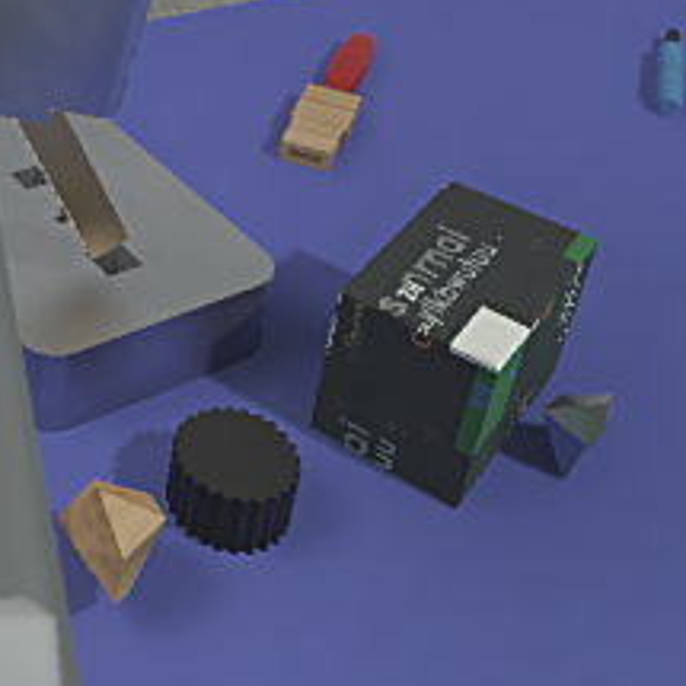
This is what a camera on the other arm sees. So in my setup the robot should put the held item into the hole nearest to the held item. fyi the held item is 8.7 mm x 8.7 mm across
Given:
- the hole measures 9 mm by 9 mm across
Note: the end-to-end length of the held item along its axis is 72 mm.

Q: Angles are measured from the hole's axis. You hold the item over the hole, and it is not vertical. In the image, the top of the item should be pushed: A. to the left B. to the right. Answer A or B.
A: B

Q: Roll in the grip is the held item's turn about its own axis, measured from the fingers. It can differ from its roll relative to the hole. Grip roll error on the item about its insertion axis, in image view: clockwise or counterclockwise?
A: counterclockwise

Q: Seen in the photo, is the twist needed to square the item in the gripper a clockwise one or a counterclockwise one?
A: It's a clockwise twist.

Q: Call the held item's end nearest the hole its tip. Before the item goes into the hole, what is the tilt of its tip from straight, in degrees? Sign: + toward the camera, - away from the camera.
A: -12.7°

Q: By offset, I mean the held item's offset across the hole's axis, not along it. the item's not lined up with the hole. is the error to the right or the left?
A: to the left

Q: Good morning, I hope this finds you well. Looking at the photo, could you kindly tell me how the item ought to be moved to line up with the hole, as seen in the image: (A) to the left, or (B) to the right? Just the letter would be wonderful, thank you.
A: B

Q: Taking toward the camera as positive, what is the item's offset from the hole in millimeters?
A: 3.9 mm
